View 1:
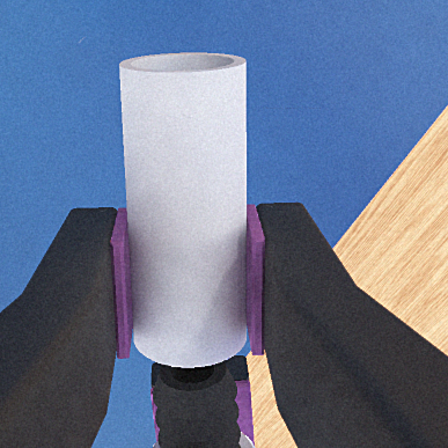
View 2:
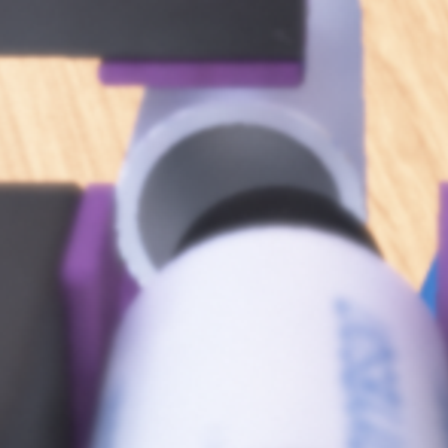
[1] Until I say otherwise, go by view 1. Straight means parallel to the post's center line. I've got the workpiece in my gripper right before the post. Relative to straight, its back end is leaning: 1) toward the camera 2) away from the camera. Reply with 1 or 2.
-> 2
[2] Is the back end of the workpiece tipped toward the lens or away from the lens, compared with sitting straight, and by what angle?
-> Away from the lens, 2°
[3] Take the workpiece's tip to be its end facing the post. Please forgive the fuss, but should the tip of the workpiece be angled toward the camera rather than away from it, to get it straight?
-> No
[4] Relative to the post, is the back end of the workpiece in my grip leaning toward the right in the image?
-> Yes
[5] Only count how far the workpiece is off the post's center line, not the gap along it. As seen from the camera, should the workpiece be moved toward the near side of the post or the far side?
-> far
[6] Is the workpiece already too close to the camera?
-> Yes
